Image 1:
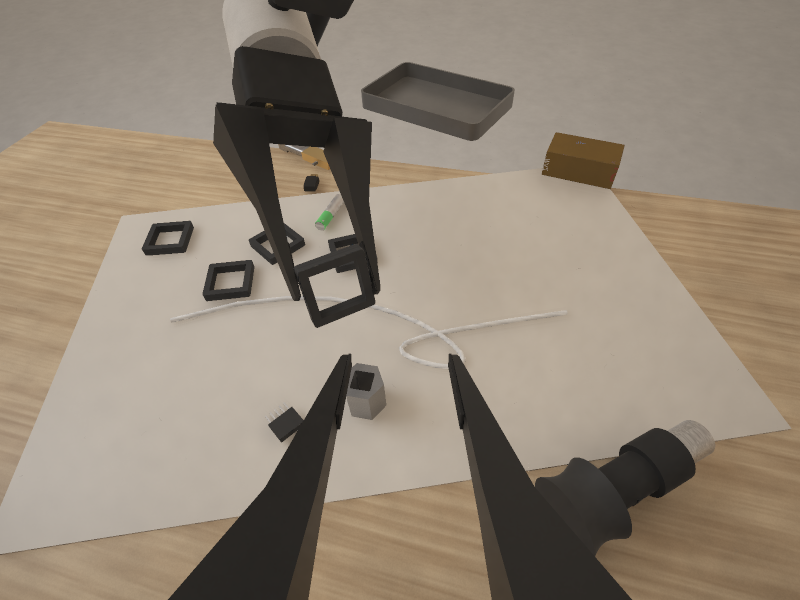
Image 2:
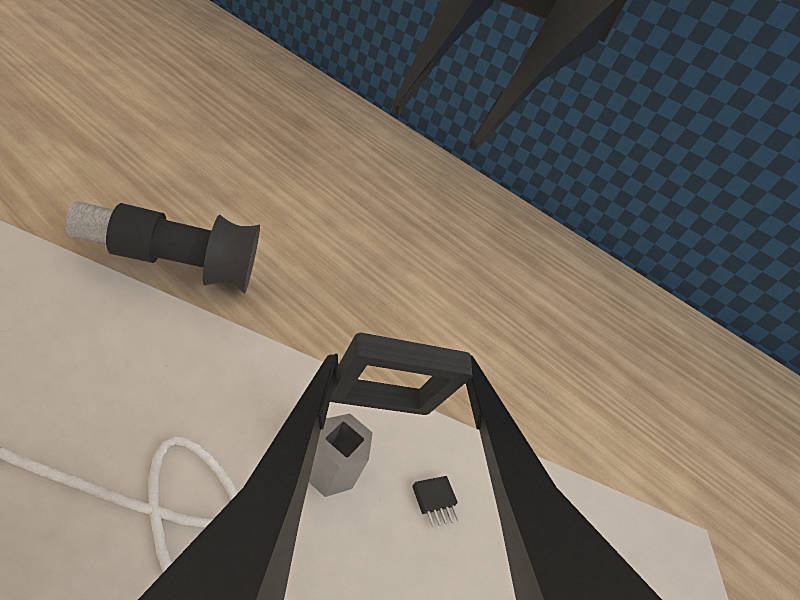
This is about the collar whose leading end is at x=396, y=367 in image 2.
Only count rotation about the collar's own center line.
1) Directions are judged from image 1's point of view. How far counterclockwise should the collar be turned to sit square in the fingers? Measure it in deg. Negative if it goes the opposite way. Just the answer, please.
-20

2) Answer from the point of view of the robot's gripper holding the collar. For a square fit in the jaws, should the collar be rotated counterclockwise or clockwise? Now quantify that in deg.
20 deg counterclockwise

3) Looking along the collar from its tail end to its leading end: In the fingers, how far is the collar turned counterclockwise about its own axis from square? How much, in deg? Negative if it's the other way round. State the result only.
-20
